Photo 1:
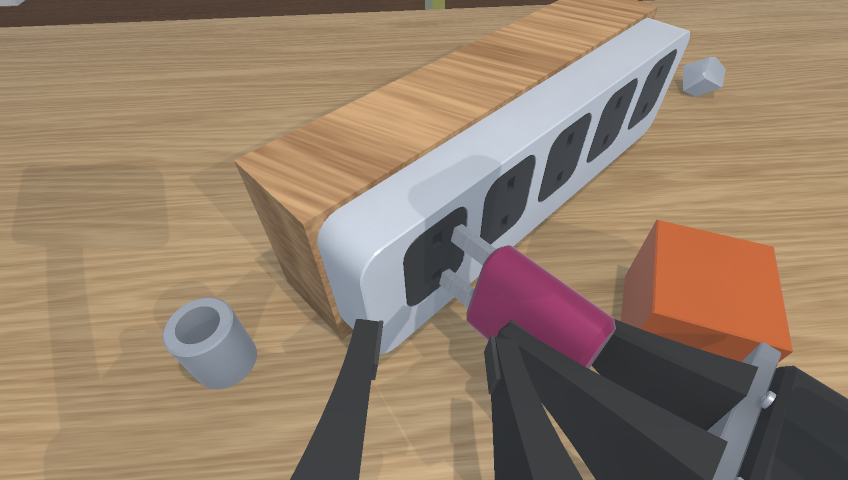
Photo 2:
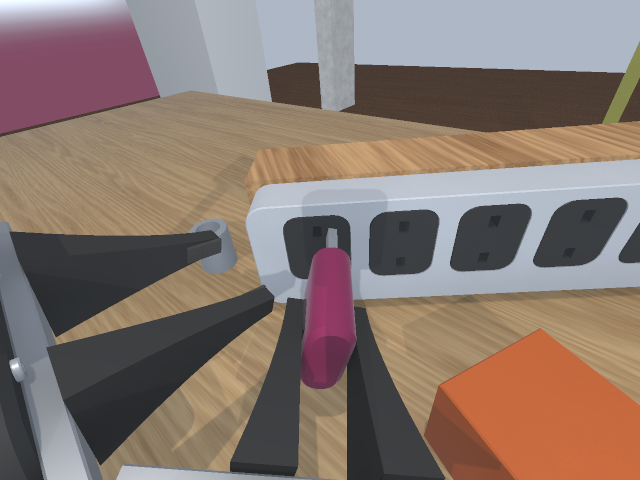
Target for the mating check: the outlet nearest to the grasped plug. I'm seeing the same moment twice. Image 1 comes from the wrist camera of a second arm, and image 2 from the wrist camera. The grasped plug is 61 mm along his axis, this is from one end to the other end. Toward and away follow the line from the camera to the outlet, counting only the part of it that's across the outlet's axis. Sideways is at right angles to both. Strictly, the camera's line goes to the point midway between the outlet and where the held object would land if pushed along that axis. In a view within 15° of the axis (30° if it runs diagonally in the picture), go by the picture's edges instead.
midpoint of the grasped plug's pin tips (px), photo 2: (326, 251)
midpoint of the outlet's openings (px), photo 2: (318, 250)
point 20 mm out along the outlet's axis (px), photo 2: (317, 278)
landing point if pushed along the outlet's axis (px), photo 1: (445, 251)
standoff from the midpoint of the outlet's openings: 2.2 mm
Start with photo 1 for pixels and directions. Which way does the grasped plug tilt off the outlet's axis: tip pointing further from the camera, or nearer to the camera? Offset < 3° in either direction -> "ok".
ok
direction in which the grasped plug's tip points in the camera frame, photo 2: [0.03, -0.60, 0.80]
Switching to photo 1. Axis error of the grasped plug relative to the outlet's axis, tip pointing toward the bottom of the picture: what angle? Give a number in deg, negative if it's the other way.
-1
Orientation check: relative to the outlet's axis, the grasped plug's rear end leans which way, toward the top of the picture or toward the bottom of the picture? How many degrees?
down, 1°
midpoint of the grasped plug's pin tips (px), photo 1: (449, 254)
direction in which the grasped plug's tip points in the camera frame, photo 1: [-0.68, -0.54, 0.48]
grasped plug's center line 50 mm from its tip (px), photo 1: (559, 341)
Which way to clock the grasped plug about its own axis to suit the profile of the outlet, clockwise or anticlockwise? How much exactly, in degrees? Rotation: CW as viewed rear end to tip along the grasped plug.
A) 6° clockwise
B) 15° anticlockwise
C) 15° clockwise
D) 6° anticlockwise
B
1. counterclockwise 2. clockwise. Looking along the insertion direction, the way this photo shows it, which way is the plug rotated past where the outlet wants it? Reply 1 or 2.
2
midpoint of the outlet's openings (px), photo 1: (437, 259)
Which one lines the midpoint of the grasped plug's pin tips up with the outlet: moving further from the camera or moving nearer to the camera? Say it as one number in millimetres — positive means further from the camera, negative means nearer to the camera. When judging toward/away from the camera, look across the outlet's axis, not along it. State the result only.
-1.3
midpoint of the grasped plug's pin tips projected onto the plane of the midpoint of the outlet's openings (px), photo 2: (326, 248)
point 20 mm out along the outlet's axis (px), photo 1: (476, 290)
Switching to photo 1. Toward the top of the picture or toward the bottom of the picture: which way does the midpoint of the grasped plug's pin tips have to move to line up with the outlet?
down
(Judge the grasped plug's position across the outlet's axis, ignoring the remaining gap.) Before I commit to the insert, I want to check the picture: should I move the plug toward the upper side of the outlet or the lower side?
Move it toward the lower side in the picture.
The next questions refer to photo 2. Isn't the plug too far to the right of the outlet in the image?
Yes
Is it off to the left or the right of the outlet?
right
